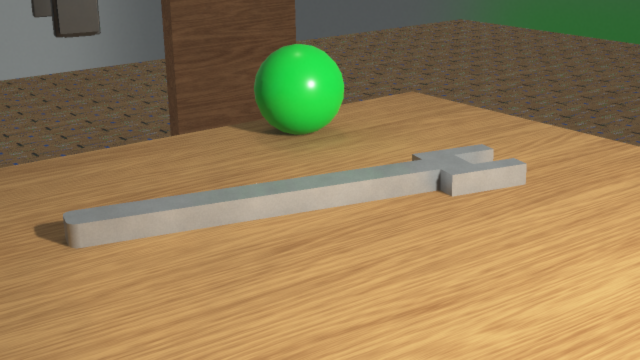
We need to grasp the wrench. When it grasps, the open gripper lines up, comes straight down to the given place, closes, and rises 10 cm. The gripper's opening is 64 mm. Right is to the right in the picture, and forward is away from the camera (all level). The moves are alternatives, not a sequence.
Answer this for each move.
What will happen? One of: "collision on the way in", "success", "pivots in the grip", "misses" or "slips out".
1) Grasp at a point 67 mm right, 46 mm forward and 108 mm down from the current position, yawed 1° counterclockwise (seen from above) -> collision on the way in
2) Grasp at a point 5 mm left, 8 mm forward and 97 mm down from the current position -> pivots in the grip
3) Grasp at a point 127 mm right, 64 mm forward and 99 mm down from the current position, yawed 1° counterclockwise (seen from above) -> success
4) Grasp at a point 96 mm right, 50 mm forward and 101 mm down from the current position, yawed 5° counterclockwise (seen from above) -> success
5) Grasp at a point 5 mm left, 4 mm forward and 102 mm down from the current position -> pivots in the grip
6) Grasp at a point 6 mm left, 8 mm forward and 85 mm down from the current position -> misses
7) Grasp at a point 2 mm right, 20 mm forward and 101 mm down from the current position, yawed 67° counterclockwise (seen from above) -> collision on the way in
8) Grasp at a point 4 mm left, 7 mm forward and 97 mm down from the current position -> pivots in the grip
